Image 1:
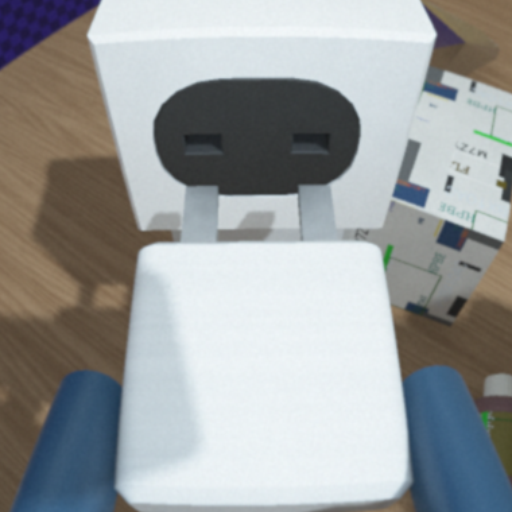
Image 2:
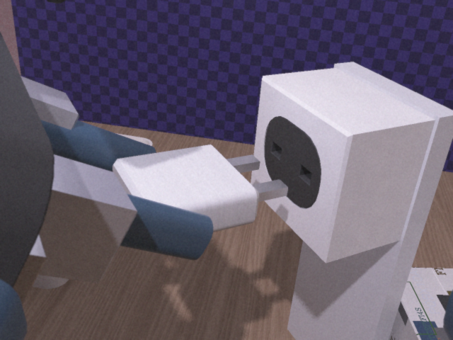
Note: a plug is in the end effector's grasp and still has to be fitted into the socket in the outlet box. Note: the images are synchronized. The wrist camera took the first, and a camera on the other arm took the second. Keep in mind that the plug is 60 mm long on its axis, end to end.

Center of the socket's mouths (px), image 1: (257, 143)
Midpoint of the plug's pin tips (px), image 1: (258, 190)
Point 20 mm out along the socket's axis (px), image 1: (258, 221)
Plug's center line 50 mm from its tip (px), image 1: (263, 442)
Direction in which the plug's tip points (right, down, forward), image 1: [-0.01, -0.83, 0.56]
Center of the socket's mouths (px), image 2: (289, 162)
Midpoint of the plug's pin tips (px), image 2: (269, 174)
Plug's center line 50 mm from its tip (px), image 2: (155, 196)
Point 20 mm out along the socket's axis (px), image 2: (248, 170)
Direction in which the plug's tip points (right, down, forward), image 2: [0.89, -0.16, 0.43]
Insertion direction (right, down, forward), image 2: [0.89, -0.17, 0.42]
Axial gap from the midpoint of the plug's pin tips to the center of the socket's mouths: 9.3 mm
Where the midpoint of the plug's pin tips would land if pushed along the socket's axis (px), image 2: (288, 170)
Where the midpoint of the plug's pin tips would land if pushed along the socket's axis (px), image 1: (257, 157)

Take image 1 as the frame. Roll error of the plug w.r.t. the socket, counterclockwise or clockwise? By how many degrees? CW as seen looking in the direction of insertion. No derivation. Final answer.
0.0°

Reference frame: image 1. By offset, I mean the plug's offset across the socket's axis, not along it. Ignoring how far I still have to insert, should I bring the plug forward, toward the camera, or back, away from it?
I should bring it forward.

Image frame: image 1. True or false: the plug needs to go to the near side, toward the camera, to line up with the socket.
True

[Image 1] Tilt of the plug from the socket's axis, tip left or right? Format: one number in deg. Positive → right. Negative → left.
-0.1
